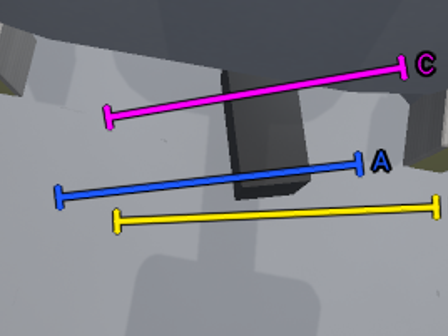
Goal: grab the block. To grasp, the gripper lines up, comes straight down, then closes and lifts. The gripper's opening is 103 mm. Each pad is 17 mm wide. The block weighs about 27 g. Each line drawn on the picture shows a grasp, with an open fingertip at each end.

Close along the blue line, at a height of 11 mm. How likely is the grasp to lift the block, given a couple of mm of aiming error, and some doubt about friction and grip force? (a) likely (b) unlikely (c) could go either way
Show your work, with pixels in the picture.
Open fingertips: (58, 197) and (359, 164)
Way in: clear.
The fingers overlap it by 19 mm from their tips.
Width at the pads: 24 mm
Once gripped, the pads press on it about 5° from head-on.
Weight: about 27 g
Center of mass: (261, 124), 18 mm horizontally from the middle of where it's gripped
The pads can hold that.
Answer: a
